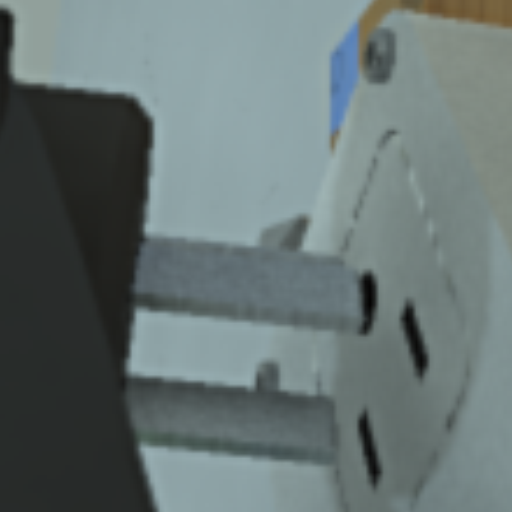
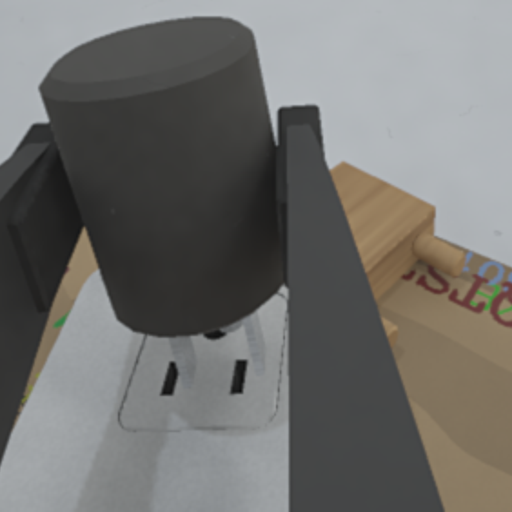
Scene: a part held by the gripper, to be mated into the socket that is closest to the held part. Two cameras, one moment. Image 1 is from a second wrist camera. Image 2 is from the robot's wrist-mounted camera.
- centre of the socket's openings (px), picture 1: [378, 350]
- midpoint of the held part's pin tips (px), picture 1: [344, 327]
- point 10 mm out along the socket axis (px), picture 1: [265, 338]
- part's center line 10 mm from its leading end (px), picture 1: [221, 313]
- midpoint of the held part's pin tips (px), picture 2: [229, 348]
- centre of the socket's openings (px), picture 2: [210, 353]
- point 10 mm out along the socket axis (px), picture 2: [203, 317]
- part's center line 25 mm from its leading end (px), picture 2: [199, 235]
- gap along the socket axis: 4.8 mm
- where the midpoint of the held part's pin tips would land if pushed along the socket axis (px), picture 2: [231, 365]
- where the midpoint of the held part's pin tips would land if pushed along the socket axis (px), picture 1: [401, 333]

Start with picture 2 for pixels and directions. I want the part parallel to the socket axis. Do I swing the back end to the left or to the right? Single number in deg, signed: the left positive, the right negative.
-4

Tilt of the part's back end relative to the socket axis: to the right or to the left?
left

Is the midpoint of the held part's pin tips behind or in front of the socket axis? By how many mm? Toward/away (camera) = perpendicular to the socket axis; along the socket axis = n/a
in front, 4.0 mm

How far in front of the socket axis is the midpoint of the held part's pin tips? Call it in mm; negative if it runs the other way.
4.0

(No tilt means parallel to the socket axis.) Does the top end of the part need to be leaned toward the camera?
Yes

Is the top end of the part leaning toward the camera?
No

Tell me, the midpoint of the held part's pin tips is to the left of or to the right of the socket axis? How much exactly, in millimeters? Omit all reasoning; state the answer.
right, 3.5 mm

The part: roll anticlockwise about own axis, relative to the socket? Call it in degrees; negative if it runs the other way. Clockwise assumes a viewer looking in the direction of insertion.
5

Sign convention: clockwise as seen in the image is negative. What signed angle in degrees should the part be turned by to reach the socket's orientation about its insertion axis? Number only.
-5

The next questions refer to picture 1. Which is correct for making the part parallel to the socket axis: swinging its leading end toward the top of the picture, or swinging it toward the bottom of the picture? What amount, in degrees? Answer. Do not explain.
0°
